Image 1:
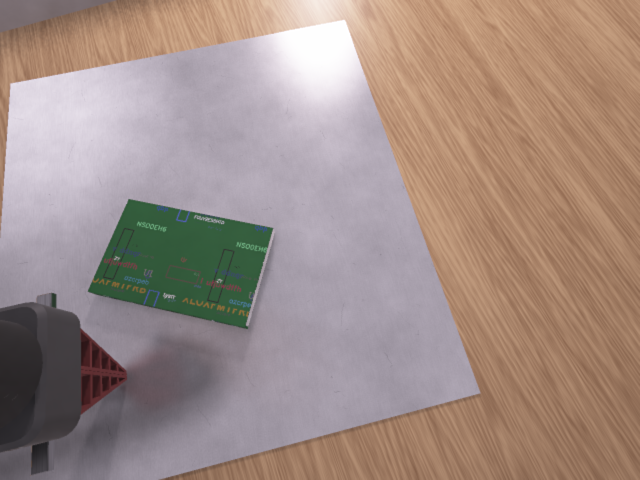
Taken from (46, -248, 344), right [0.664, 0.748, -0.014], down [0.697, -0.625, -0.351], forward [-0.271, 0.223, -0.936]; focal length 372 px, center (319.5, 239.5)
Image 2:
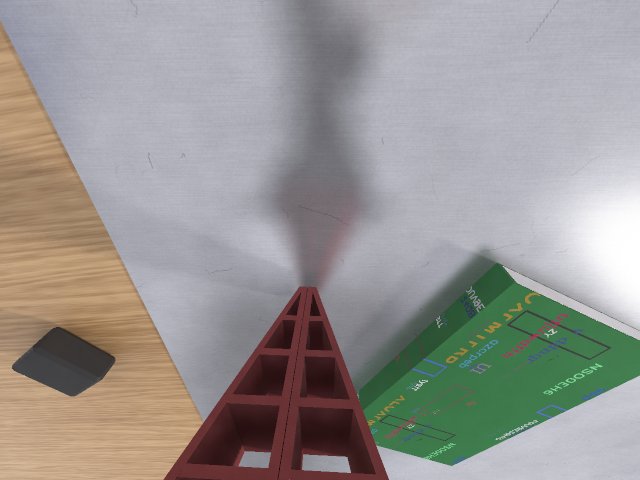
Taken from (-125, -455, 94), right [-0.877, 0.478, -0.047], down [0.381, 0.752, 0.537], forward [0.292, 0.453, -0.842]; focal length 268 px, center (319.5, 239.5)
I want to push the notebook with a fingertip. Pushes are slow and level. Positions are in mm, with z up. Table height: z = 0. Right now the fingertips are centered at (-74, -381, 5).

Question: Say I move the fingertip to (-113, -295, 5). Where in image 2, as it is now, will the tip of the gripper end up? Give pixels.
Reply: (445, 376)

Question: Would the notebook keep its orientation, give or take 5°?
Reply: Yes.
